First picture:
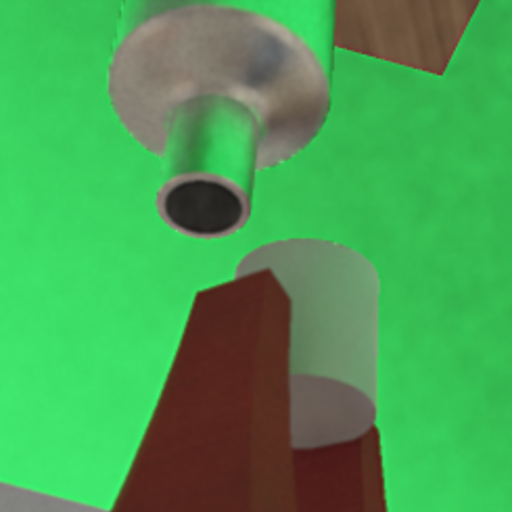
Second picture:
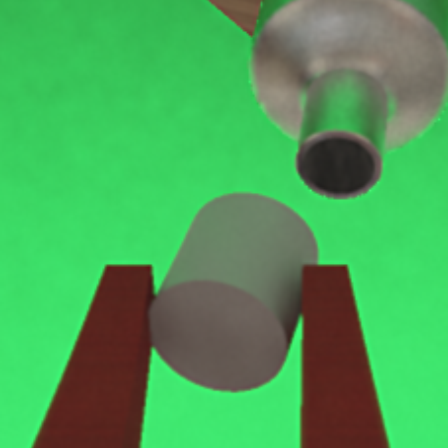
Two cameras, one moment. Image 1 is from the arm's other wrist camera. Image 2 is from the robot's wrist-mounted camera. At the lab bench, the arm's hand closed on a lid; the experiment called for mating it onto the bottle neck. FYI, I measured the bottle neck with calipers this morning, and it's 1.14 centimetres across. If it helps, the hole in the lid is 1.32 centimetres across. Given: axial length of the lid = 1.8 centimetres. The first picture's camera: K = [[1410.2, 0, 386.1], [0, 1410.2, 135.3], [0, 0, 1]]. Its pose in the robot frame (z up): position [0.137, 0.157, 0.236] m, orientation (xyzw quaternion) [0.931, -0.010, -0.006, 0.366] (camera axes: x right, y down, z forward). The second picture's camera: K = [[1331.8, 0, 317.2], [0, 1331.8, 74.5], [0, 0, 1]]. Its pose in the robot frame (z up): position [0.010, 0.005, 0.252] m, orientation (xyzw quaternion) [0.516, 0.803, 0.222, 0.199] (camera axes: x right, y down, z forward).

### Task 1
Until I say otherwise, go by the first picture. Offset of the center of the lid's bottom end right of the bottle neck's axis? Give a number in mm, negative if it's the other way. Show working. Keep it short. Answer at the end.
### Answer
Leading end at (306, 278), bottle neck at (203, 207)
Gap along the axis ≈ 6.0 mm
Pushed straight on, it lands at (309, 240)
Its miss has a component of 108.5 px right
Scale that way ≈ 8.32 px/mm
Offset = 108.5 / 8.32 = 13.0 mm
=> 13.0
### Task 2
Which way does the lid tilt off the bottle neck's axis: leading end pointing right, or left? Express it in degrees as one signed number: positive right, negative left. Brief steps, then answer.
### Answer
Leading end at (306, 278)
10 mm back along its center line: (302, 351)
If it were straight, that would be at (302, 344)
The difference has a component of 1.0 px right
At about 8.77 px/mm, that's 1.0 / 8.77 = 0.1 mm
Its rear end leans asin(0.1 / 10) = 1° that way, so its leading end points left
=> -1
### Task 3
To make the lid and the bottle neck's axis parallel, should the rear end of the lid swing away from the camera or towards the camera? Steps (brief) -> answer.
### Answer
If it were straight, the lid would be seen about 49° from end-on
It's seen about 57° from end-on
Its rear end leans 57 - 49 = 8° away from the camera, so its leading end points towards the camera
=> Towards
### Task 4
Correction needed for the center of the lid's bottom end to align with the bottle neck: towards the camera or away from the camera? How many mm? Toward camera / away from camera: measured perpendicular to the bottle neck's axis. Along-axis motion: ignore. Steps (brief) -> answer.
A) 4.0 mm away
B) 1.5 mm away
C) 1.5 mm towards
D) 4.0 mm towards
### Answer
The first picture: leading end at (306, 278), bottle neck at (203, 207)
The second picture: leading end at (254, 245), bottle neck at (338, 166)
Let g be the gap along the axis, d the offset away from the first picture's camera, and s the offset to the right in the first picture
s ≈ 13.0 mm
In the first picture it looks 6.7 mm out along the axis: 0.72 g + 0.69 d - 0.04 s = 6.7
In the second picture it looks 11.5 mm out along the axis: 0.62 g - 0.35 d + 0.7 s = 11.5
Solving: g = 6.2 mm, d = 4.0 mm
=> D
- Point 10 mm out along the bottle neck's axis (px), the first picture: (194, 270)
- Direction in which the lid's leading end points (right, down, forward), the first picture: [0.01, -0.77, 0.63]
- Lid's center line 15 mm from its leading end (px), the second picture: (222, 322)
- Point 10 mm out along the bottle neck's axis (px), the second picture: (332, 217)
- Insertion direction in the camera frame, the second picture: [0.09, -0.56, 0.82]
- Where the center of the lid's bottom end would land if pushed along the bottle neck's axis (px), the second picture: (260, 215)
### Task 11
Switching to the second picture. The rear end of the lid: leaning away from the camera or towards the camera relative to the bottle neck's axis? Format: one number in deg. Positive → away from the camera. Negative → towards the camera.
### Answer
-3
